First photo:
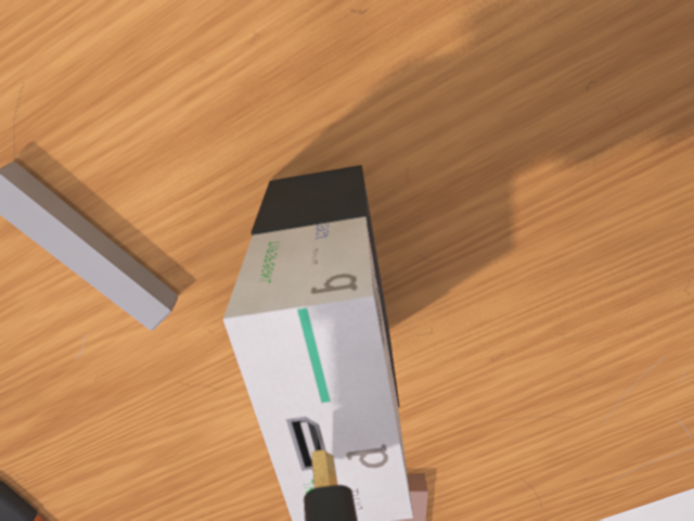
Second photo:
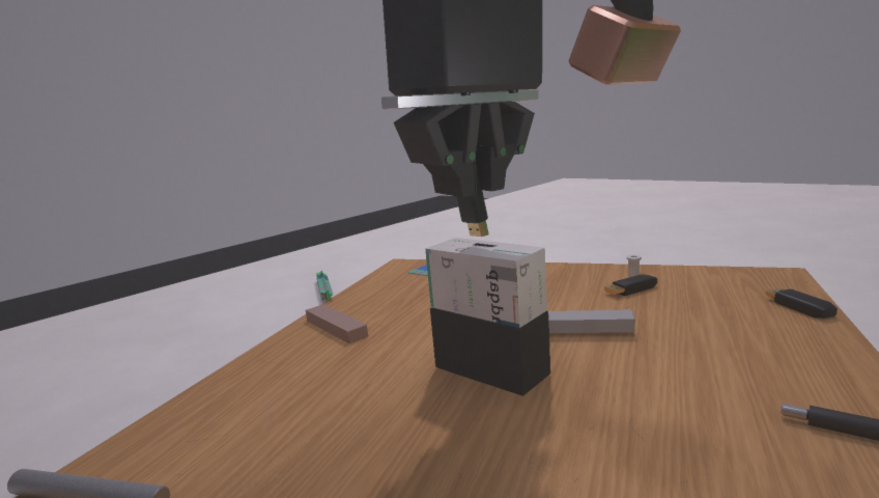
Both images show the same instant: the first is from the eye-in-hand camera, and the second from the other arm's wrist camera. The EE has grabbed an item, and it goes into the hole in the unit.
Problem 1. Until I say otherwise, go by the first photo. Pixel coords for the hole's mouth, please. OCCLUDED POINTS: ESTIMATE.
(308, 443)
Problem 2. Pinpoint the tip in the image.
(323, 471)
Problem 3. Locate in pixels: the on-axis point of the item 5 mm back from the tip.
(325, 492)
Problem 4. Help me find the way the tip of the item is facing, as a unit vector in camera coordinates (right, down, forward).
[-0.15, -0.51, 0.85]
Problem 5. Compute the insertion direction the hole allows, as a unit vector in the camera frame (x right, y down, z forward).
[-0.01, -0.47, 0.88]
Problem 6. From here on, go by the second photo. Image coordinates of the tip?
(478, 235)
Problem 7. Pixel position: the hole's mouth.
(484, 245)
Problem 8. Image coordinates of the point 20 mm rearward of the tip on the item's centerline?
(471, 202)
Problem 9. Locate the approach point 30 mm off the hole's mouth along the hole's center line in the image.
(480, 195)
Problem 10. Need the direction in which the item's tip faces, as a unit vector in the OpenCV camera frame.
[0.23, 0.93, 0.29]
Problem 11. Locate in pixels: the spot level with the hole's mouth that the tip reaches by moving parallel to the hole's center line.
(478, 246)
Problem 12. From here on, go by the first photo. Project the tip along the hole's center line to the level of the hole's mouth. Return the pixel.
(324, 446)
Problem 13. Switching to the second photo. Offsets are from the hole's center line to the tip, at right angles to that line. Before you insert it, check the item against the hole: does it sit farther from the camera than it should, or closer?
Closer
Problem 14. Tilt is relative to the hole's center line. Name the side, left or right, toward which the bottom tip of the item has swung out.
right
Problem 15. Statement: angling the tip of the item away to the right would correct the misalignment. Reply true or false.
false
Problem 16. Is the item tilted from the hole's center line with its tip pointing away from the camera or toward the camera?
away
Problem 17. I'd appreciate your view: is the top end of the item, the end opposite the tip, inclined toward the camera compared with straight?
Yes
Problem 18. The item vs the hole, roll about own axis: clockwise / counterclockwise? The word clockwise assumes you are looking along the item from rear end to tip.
clockwise
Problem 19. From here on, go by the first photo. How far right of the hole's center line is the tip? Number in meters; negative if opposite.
+0.003
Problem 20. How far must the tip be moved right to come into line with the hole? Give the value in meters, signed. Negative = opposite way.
-0.003
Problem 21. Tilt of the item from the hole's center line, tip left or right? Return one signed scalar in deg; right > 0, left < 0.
-8
